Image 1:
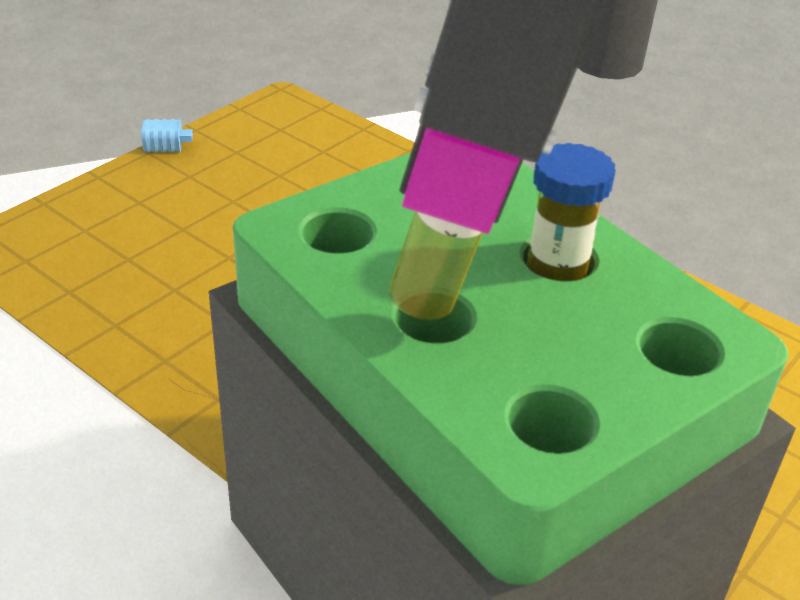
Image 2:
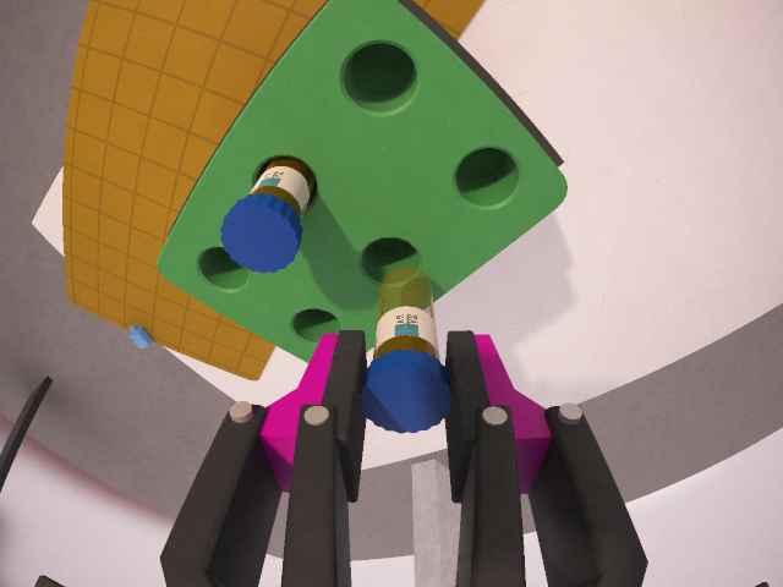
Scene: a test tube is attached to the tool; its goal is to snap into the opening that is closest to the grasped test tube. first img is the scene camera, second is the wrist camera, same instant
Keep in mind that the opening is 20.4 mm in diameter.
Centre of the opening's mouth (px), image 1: (434, 314)
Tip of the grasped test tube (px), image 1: (420, 299)
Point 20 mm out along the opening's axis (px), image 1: (439, 254)
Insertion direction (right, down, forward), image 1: [-0.04, 0.77, 0.64]
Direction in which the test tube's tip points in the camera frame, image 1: [-0.26, 0.73, 0.63]
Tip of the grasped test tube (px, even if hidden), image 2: (406, 287)
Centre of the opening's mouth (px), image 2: (390, 263)
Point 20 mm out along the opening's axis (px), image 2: (390, 301)
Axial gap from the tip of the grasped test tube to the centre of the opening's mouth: 9.2 mm
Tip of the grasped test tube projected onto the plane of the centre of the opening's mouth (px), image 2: (405, 270)
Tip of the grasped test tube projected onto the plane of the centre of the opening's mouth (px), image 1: (418, 326)
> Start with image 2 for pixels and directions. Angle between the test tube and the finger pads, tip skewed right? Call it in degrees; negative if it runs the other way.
0
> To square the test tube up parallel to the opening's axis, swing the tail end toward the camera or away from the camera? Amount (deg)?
Away, 12°
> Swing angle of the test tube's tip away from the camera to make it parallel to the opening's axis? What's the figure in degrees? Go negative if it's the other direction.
-12
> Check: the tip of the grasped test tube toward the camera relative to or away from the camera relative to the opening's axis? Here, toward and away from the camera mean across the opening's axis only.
Away
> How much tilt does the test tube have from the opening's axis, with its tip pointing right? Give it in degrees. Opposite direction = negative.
1
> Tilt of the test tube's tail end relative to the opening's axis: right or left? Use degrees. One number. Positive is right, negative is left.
-1
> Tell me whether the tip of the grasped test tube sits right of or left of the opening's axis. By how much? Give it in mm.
Right, 5.5 mm
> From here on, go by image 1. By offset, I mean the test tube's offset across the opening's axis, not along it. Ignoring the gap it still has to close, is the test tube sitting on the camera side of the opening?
Yes
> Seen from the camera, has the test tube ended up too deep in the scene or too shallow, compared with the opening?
Too shallow
